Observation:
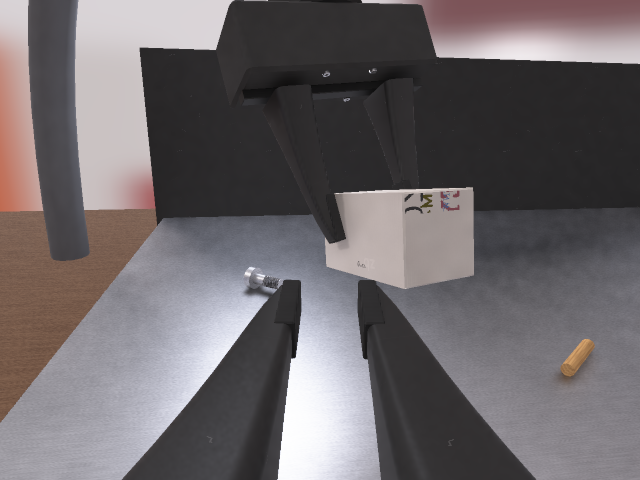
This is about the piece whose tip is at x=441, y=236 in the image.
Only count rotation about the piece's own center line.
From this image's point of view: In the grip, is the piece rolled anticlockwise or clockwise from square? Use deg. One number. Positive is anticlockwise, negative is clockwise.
-6
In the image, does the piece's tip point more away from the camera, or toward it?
Toward
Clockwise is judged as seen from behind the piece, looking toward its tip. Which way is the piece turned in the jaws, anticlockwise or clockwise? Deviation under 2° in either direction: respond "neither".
Anticlockwise
